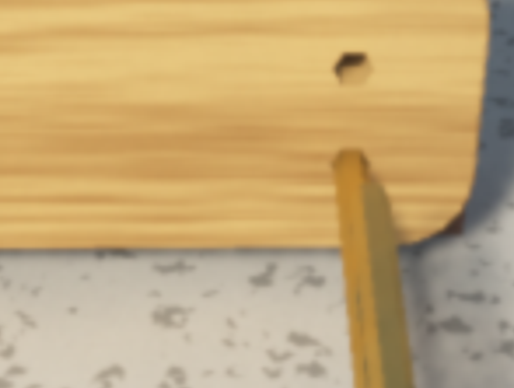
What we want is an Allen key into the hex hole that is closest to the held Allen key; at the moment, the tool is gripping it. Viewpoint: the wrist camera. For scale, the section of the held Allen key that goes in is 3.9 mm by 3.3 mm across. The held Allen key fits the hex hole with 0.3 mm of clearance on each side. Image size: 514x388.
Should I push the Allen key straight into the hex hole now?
Yes. It's lined up and straight, so push it straight in.
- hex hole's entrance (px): (353, 69)
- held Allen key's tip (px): (369, 196)
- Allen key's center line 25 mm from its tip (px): (389, 364)
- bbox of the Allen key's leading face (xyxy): [350, 181, 388, 211]
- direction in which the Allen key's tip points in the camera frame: [-0.08, -0.73, 0.68]
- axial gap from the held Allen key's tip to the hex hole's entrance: 23.4 mm
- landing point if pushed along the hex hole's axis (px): (354, 69)
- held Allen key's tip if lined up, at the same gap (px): (368, 196)
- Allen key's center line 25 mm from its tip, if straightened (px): (389, 364)
